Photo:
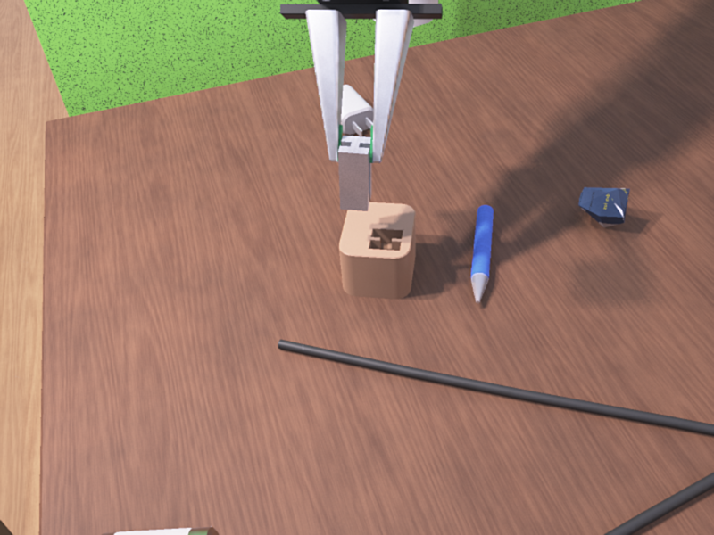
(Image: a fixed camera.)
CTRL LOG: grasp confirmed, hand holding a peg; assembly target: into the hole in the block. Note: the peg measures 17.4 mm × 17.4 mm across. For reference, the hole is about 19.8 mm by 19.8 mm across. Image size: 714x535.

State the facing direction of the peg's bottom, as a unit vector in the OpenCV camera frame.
[0.01, 0.72, 0.69]

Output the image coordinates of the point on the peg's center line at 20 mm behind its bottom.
(355, 175)

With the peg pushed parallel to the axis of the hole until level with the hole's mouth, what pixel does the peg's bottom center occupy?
(358, 233)

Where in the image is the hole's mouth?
(386, 239)

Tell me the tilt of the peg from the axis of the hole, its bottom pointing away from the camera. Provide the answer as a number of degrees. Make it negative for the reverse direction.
0

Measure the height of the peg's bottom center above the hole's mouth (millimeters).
26.2

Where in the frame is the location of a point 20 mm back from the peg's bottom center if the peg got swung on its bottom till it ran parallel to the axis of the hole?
(354, 176)

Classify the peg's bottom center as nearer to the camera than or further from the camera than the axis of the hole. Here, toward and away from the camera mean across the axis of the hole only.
Further

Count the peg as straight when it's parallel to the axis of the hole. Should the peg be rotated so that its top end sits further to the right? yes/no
no

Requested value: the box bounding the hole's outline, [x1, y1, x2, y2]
[369, 228, 402, 250]

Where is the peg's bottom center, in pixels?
(356, 201)

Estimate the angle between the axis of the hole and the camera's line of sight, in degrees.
48
